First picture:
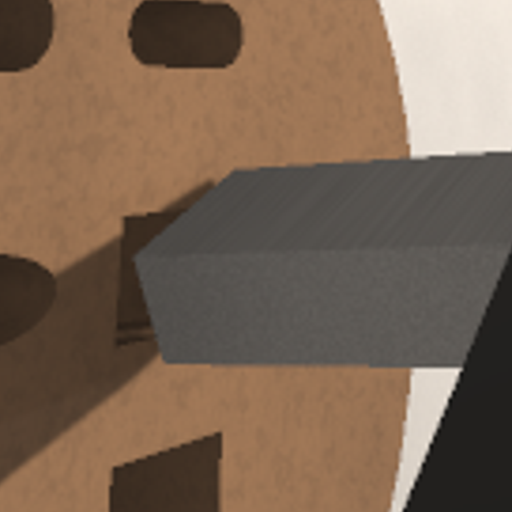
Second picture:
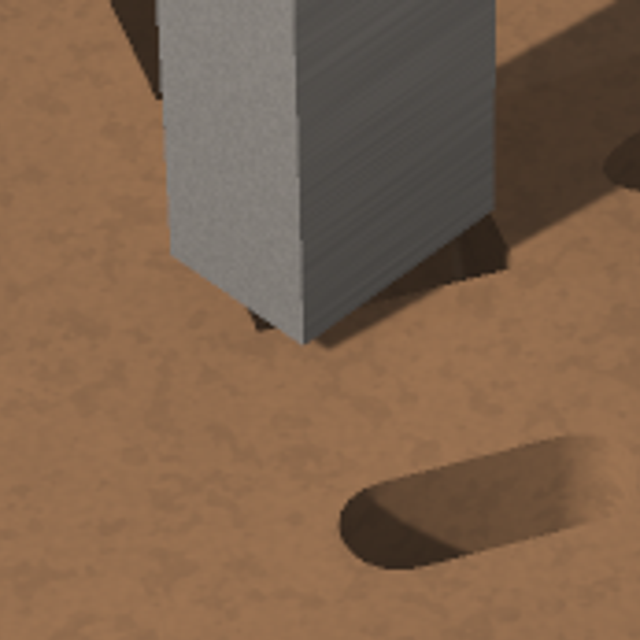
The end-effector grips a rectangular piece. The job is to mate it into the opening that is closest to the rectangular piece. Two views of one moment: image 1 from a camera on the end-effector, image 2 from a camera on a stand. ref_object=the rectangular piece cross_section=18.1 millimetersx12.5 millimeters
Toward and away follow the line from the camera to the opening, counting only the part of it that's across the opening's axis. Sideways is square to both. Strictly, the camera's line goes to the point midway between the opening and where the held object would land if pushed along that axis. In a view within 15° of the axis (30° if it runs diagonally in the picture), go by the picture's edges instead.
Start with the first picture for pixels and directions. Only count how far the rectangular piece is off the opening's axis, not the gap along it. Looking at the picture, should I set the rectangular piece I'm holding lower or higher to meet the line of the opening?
lower

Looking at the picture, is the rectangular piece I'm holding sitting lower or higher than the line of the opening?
higher

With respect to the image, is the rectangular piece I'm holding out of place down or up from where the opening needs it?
up

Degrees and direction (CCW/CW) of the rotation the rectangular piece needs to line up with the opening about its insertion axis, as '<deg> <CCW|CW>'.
26 CW

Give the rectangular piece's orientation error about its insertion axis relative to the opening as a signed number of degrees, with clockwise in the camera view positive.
-26°

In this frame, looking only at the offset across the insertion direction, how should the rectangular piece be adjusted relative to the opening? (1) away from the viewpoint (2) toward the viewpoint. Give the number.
2

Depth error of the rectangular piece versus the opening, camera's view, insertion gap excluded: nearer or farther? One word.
farther

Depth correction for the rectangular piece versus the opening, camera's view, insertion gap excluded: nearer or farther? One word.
nearer
